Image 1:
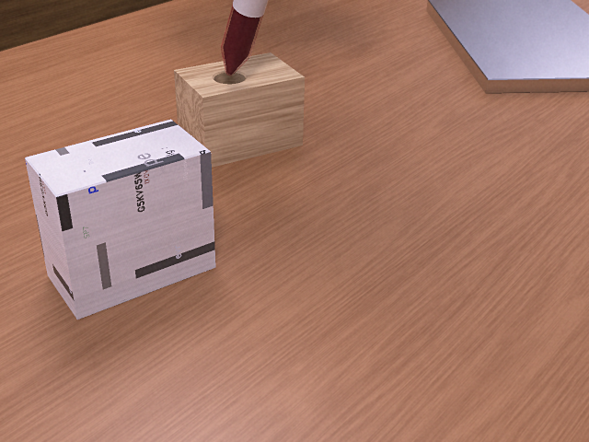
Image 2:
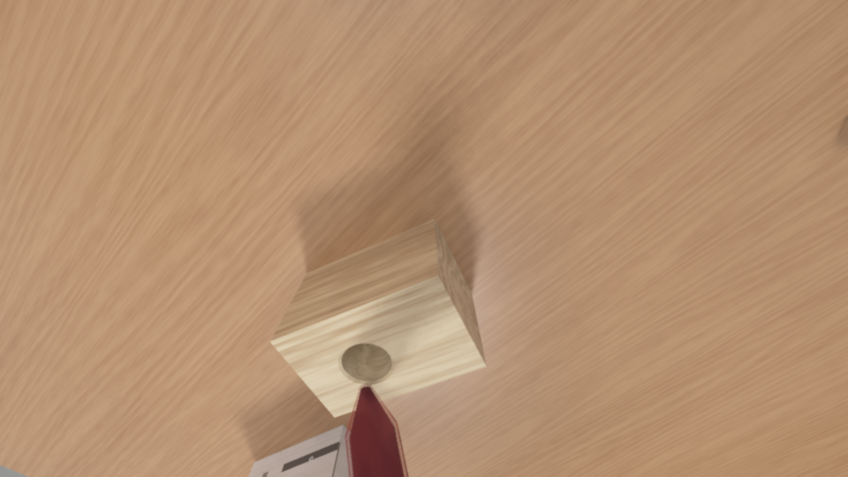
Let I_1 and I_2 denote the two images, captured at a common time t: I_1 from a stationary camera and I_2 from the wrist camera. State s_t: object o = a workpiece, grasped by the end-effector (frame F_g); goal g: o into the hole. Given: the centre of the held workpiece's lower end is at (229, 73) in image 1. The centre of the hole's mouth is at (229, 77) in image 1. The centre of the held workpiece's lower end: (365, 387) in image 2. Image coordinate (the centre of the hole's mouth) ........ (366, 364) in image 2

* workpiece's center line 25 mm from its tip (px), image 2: (376, 462)
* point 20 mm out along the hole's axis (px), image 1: (228, 43)
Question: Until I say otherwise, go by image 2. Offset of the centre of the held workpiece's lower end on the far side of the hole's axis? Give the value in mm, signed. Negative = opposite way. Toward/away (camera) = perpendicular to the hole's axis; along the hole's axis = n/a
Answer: 6
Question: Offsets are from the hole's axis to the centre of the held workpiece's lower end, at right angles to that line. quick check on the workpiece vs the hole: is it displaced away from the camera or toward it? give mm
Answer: away from the camera, 6 mm
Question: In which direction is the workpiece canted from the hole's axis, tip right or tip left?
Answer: left
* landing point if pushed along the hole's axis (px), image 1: (229, 81)
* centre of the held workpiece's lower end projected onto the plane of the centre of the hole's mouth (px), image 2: (367, 376)
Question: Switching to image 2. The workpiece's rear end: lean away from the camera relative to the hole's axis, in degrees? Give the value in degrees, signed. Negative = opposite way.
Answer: 10
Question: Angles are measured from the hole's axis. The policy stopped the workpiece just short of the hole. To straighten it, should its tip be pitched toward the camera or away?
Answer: Its tip should be pitched away from the camera.
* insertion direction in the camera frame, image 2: [0.00, -0.45, 0.89]
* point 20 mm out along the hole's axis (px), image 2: (357, 413)
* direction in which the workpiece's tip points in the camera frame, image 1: [-0.29, 0.67, 0.68]
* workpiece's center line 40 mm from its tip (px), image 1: (247, 13)
